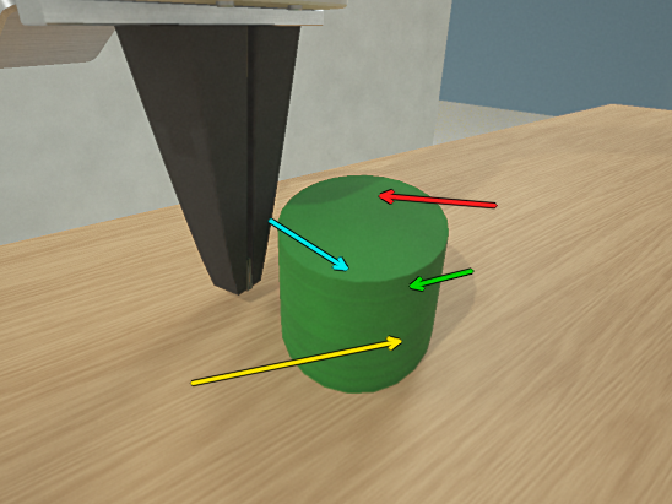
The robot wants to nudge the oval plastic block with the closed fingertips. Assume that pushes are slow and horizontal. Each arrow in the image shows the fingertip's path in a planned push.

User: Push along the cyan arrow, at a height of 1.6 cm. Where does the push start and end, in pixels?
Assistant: From [270, 220] to [345, 268]

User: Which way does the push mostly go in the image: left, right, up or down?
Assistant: right

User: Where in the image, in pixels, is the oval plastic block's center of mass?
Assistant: [359, 263]

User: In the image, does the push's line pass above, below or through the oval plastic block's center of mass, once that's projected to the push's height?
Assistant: Through it

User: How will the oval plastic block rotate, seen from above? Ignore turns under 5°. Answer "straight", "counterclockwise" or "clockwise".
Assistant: straight
